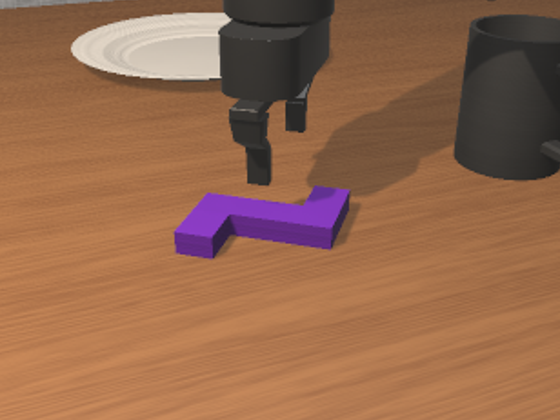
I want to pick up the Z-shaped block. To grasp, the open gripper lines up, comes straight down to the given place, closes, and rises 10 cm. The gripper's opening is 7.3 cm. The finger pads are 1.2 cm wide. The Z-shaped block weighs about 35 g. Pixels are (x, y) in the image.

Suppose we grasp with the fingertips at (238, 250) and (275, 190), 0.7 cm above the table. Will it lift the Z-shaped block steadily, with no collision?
Yes
